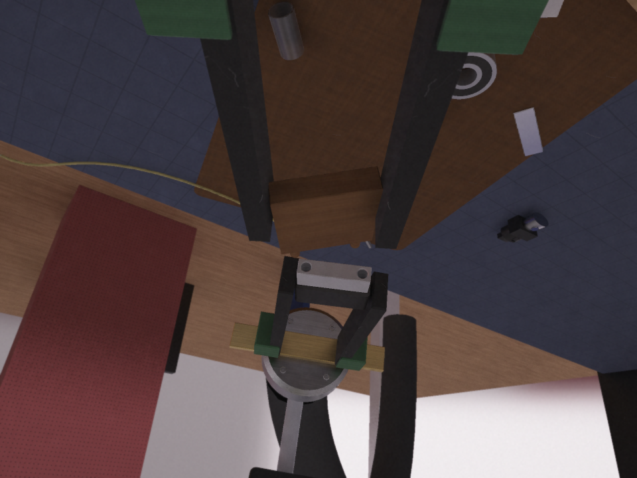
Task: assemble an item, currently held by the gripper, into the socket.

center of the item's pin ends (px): (325, 248)
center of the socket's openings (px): (334, 270)
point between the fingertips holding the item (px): (323, 222)
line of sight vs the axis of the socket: 27°
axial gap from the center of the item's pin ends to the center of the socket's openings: 18.4 mm
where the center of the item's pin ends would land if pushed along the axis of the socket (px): (323, 265)
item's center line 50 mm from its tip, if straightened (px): (329, 188)
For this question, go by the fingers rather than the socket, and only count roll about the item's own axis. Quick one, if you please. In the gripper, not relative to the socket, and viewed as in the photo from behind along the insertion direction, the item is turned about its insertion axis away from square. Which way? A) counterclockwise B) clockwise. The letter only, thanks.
A
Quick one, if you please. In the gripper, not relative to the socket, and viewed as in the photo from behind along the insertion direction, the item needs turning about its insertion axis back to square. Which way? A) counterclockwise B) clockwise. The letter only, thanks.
B
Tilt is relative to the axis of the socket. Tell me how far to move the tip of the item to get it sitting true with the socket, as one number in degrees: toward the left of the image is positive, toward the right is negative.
2°
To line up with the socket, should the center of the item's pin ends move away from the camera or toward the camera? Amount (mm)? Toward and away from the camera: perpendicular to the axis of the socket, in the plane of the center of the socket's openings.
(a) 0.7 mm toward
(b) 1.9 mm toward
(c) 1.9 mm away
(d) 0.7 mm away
b
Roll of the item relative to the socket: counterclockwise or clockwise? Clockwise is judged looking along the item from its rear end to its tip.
counterclockwise
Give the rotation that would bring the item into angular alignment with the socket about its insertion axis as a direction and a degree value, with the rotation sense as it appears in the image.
clockwise 16 deg
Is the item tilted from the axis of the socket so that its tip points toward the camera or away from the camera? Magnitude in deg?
away, 6°
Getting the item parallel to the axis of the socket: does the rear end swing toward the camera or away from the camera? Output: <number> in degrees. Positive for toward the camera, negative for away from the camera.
-6
